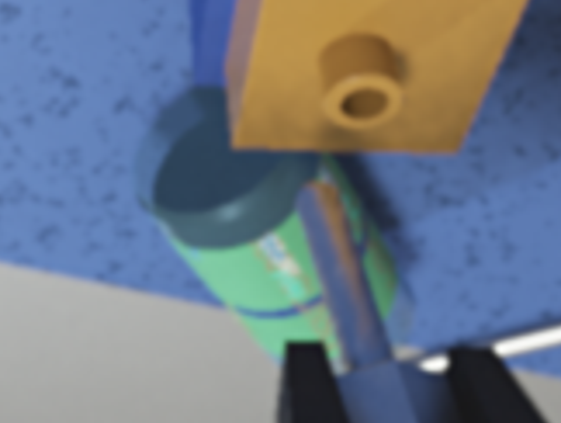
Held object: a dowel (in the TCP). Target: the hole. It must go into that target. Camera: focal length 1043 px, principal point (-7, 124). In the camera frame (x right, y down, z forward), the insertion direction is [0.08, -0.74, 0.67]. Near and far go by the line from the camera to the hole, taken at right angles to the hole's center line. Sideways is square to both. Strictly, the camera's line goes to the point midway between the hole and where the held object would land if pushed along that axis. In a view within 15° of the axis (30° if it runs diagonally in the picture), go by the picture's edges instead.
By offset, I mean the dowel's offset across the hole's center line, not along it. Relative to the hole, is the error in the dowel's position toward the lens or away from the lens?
Away from the lens

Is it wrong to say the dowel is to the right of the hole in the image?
Yes

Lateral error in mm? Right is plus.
-9 mm

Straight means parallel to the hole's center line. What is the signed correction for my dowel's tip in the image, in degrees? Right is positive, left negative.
7°

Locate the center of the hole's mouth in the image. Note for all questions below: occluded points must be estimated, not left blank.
(364, 103)

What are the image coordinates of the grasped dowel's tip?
(313, 186)

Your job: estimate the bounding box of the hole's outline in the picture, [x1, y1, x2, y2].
[340, 87, 389, 119]

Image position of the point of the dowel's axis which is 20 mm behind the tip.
(351, 305)

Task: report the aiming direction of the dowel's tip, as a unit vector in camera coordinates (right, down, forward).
[-0.04, -0.74, 0.67]

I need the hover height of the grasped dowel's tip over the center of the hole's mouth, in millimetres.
8 mm

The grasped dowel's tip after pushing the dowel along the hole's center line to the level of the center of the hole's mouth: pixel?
(306, 145)

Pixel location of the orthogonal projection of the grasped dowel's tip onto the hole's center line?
(373, 146)

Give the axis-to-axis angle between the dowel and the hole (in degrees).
7 deg
